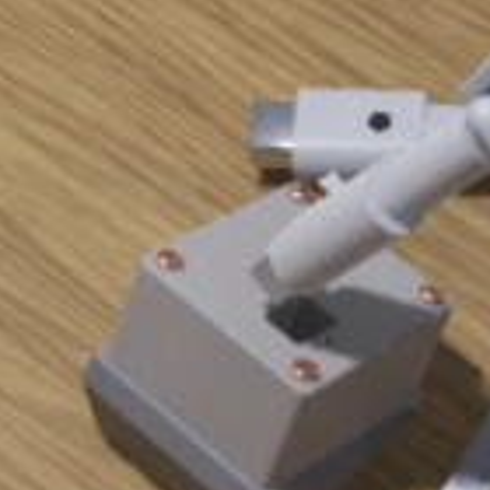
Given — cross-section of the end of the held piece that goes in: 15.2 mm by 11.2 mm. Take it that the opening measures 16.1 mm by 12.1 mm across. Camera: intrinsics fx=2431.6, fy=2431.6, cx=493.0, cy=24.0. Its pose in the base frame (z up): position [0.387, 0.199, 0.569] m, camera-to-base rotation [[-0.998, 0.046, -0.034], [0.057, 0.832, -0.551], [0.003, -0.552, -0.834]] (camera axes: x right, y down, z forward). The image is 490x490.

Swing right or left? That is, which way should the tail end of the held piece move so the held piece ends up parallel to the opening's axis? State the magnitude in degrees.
Left, 25°
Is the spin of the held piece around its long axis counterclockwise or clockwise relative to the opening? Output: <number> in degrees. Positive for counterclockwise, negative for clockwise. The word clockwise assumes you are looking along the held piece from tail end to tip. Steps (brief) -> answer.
Across its tip, its midline runs from [263, 255] to [290, 290]
Matched to the opening, that would run from [265, 253] to [288, 292]
So it's rolled about 11° counterclockwise
=> 11
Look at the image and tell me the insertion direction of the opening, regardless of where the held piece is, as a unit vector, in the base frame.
[0.36, 0.37, -0.86]
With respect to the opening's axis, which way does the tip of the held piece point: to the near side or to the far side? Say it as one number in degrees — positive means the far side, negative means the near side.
12
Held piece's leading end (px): [277, 272]
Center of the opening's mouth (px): [301, 319]
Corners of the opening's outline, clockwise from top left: [261, 316], [303, 292], [340, 322], [298, 346]
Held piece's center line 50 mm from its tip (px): [414, 183]
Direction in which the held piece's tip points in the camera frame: [-0.66, 0.46, 0.59]
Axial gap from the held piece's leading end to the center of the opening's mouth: 9.7 mm
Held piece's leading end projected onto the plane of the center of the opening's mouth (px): [264, 303]
